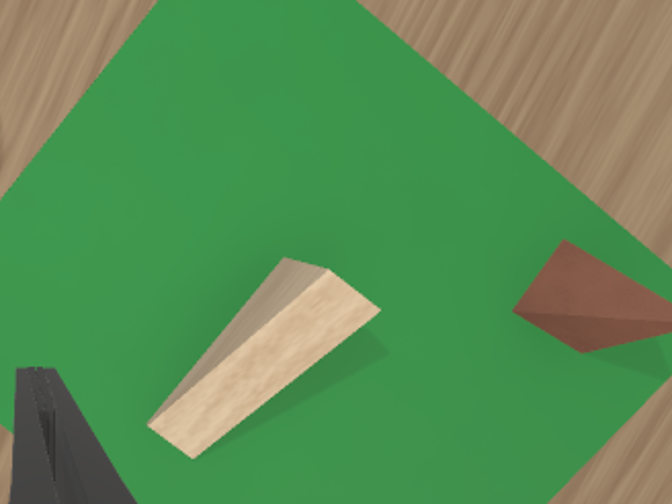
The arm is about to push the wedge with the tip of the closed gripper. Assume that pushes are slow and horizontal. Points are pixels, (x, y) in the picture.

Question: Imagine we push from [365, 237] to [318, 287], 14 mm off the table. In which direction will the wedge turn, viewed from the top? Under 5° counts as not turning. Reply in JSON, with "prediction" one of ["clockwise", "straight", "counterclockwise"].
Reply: {"prediction": "straight"}
